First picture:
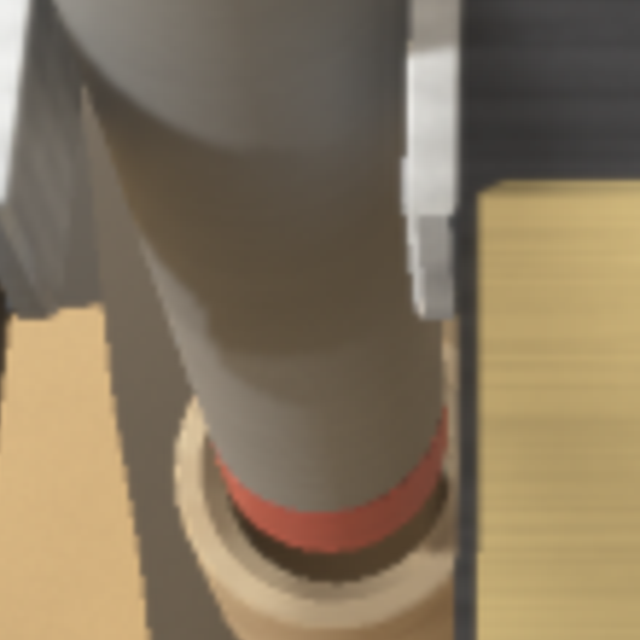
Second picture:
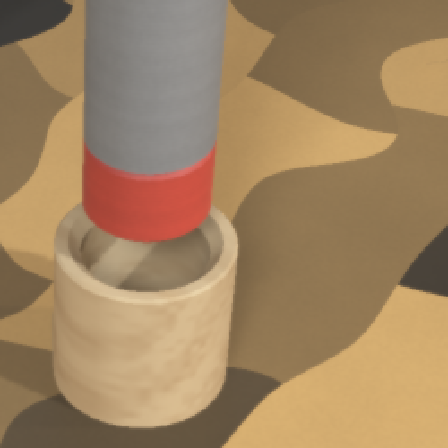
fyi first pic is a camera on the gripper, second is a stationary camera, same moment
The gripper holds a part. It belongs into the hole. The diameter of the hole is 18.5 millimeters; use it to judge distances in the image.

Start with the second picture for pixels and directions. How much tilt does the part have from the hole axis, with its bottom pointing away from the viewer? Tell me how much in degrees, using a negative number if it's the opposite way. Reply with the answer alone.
0
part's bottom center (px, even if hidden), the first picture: (334,437)
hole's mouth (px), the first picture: (337,459)
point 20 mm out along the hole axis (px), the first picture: (320,383)
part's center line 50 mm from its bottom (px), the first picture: (285,202)
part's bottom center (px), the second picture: (146,205)
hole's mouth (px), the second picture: (145,241)
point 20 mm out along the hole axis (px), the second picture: (151,124)
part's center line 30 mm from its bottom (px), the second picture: (155,19)
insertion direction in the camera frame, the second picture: [0.06, 0.66, 0.75]
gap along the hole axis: 6.2 mm
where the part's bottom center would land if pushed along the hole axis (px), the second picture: (144,240)
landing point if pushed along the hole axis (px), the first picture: (338,459)
